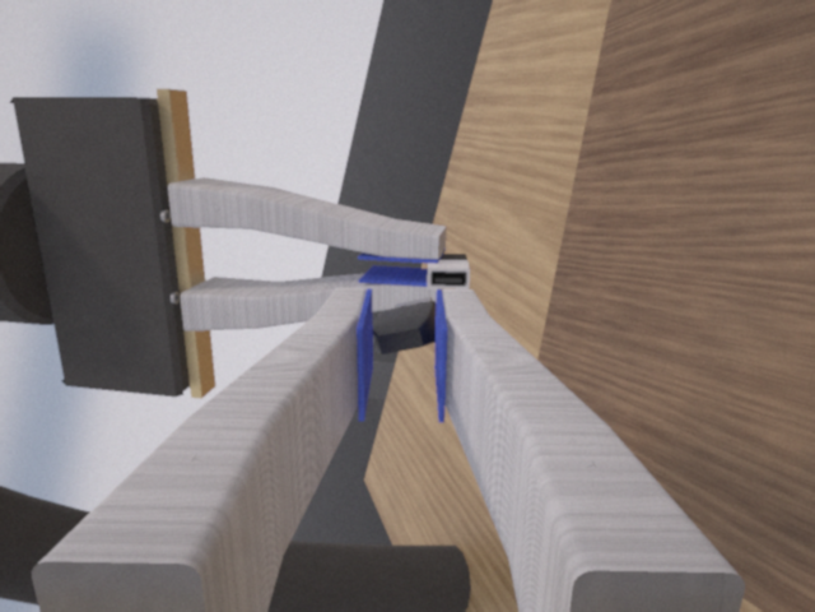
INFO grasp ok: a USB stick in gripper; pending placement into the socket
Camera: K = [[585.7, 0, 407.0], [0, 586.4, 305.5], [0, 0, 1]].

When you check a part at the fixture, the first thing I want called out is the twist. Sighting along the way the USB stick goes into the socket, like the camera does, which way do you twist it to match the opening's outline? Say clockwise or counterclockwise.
clockwise

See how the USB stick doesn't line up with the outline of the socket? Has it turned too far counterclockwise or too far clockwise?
counterclockwise

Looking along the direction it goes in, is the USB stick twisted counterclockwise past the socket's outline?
Yes.

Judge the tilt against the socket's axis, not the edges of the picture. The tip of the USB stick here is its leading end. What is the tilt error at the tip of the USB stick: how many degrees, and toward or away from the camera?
2° away from the camera

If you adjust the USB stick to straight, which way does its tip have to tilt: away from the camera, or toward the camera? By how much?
Toward the camera, 2 degrees

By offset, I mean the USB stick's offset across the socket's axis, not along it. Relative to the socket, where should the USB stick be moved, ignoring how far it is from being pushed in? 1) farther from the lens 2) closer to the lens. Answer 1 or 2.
2

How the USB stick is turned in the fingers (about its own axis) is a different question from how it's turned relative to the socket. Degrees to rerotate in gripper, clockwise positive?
+14°

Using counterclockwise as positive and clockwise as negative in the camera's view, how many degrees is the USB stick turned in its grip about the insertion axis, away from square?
+14°

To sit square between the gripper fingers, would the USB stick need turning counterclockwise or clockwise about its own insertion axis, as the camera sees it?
Clockwise

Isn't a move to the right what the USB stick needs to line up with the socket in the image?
Yes

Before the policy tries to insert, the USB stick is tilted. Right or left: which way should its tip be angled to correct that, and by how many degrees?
Left, 5 degrees
